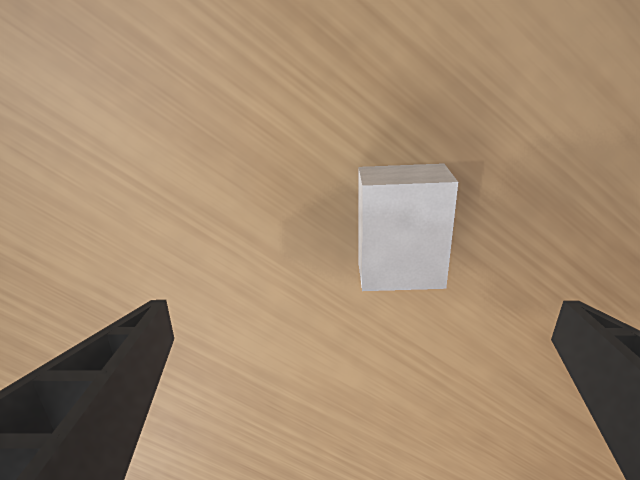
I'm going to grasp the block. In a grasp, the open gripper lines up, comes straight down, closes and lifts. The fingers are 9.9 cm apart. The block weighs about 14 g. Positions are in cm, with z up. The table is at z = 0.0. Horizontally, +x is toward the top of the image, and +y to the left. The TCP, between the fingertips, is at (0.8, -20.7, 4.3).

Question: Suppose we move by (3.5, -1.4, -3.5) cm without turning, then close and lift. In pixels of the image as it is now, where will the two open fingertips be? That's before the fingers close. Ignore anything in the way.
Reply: (236, 147) and (579, 146)

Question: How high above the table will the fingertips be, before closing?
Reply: 0.8 cm

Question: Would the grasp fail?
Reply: Yes.

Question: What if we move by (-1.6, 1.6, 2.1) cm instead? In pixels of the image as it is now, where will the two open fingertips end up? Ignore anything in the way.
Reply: (87, 428) and (514, 430)

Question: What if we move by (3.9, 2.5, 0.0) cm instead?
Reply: (26, 174) and (487, 173)

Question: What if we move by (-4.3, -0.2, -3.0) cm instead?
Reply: (221, 361) and (494, 361)

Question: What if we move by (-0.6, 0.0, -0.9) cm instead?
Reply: (184, 315) and (536, 316)

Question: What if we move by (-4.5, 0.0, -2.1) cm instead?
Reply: (210, 382) and (494, 383)

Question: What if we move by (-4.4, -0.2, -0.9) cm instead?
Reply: (208, 410) and (515, 411)
